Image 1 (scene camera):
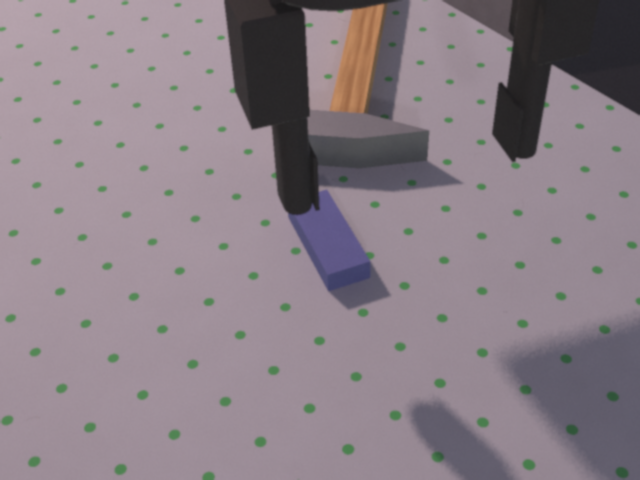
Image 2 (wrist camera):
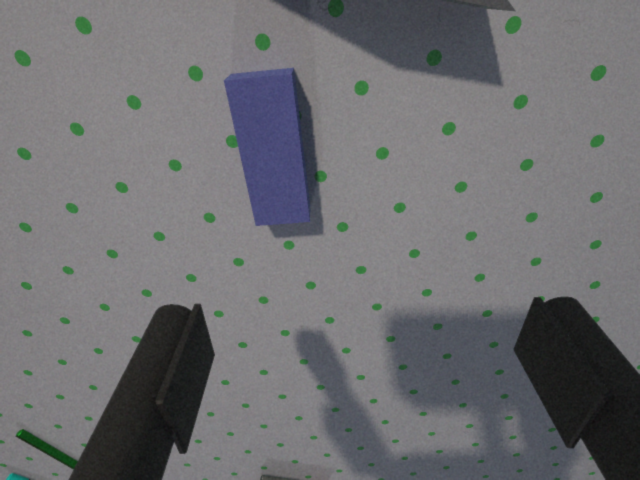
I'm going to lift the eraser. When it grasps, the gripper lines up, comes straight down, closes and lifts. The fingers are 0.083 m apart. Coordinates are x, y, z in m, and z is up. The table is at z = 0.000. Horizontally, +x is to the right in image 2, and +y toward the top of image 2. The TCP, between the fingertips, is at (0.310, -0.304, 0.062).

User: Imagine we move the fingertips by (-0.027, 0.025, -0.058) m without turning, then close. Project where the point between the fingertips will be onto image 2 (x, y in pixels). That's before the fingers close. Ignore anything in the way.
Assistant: (277, 157)

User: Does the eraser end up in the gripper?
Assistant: Yes.

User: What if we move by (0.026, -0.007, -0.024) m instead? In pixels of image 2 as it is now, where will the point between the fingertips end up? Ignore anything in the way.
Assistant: (436, 288)
